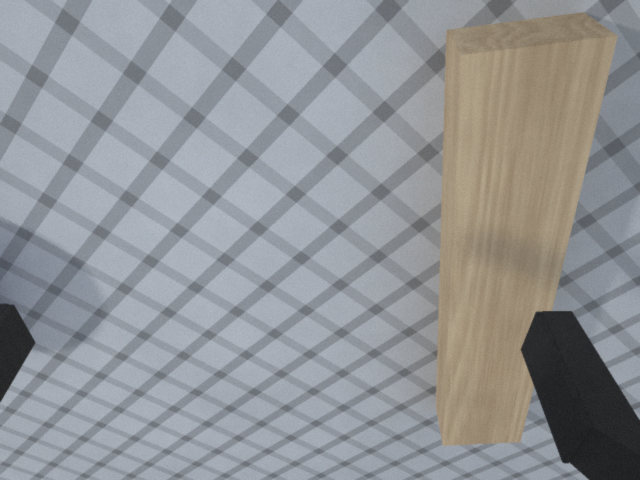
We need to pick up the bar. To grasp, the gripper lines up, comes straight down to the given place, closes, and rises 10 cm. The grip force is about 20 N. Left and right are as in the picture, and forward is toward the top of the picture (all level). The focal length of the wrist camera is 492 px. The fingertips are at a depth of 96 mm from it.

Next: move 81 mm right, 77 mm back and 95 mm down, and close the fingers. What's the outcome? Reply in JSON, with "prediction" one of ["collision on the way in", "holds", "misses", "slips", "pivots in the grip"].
{"prediction": "holds"}
